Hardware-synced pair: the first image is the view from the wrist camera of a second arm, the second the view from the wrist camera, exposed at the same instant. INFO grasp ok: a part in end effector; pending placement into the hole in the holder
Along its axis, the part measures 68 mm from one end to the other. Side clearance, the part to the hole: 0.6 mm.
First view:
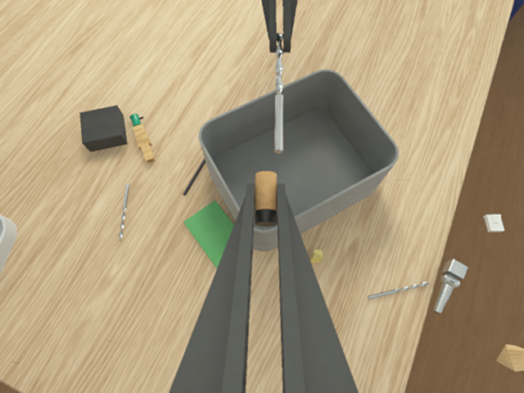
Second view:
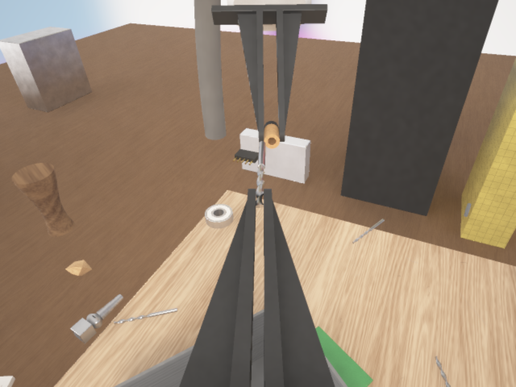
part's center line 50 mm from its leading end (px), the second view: (260, 185)
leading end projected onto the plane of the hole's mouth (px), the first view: (279, 172)
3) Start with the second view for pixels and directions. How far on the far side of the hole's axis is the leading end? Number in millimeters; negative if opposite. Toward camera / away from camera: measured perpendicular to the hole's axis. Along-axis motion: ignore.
-3.4
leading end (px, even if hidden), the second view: (262, 143)
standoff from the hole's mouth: 10.3 mm
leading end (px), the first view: (278, 152)
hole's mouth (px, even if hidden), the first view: (265, 174)
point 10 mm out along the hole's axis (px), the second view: (272, 148)
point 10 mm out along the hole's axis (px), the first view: (266, 155)
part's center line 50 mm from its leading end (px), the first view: (279, 63)
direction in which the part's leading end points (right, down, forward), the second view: [0.01, -0.53, 0.85]
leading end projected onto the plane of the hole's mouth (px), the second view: (262, 137)
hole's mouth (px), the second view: (271, 141)
